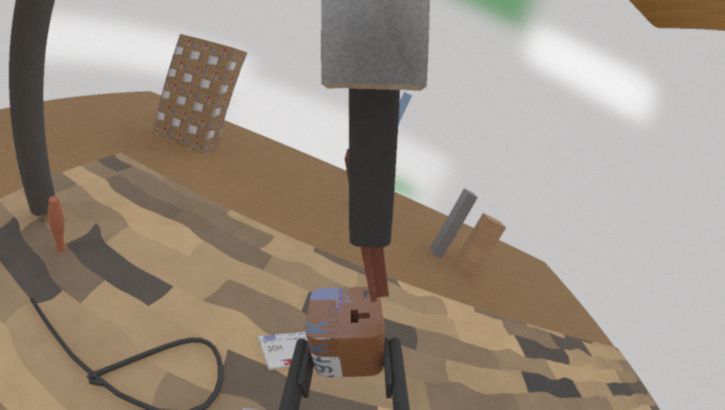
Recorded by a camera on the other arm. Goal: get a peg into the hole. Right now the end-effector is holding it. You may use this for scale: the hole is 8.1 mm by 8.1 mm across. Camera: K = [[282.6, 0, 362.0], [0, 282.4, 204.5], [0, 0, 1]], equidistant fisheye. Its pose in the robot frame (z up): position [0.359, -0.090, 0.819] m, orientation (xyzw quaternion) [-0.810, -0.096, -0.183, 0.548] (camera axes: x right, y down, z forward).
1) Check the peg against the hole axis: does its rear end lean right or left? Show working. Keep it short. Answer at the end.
Leading end at (380, 294)
20 mm back along its center line: (374, 260)
If it were straight, that would be at (379, 253)
The difference has a component of 5.3 px left
At about 2.77 px/mm, that's 5.3 / 2.77 = 1.9 mm
Its rear end leans asin(1.9 / 20) = 5° that way, so its leading end points right
Final answer: Left

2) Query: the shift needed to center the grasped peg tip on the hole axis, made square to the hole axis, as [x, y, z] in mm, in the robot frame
[-7.7, -1.9, -3.7]

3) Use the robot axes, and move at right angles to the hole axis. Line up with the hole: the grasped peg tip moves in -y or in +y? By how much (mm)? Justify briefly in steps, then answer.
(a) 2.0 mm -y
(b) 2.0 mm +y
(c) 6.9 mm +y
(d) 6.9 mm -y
Move right ≈ -8.4 mm, along [0.90, -0.04, 0.44]
Move away from the camera ≈ -2.3 mm, along [0.04, 1.00, 0.02]
y: -8.4 × -0.04 + -2.3 × 1.0 = -2.0 mm
Final answer: a

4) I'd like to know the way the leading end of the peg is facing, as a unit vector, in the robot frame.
[0.52, 0.17, -0.83]

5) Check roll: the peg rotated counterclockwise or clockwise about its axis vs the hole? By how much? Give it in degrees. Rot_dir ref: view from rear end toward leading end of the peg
6° clockwise

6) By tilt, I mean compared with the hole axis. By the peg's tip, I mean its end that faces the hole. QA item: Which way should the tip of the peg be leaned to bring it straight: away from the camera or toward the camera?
The tip should be leaned 10° toward the camera.

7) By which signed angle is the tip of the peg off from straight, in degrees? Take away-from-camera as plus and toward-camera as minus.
+10°

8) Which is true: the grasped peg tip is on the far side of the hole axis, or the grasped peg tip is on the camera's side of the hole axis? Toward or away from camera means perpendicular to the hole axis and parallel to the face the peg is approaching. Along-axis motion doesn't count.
Far side

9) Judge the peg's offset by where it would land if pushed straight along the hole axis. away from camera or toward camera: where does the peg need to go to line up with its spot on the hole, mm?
toward camera, 2.3 mm

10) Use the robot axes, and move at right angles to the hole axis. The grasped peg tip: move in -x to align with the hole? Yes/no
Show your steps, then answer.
Move right ≈ -8.4 mm, along [0.90, -0.04, 0.44]
Move away from the camera ≈ -2.3 mm, along [0.04, 1.00, 0.02]
x: -8.4 × 0.9 + -2.3 × 0.04 = -7.7 mm
Final answer: Yes
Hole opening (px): (360, 315)
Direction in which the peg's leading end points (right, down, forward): [0.14, 0.83, 0.54]
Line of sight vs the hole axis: 45°
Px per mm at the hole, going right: 2.4
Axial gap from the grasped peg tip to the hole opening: 9.5 mm
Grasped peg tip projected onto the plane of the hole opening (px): (380, 311)
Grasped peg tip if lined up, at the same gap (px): (359, 299)
